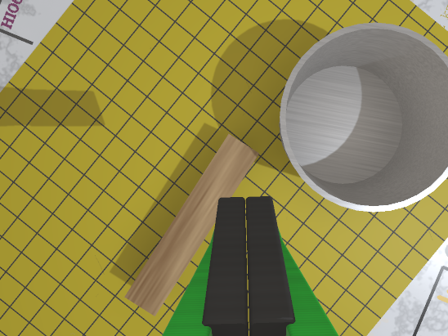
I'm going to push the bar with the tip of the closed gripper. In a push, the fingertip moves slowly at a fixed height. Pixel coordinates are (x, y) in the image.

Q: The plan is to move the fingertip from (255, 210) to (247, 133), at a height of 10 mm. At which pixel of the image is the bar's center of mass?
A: (194, 221)

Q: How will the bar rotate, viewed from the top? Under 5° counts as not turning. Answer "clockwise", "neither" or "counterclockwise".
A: counterclockwise
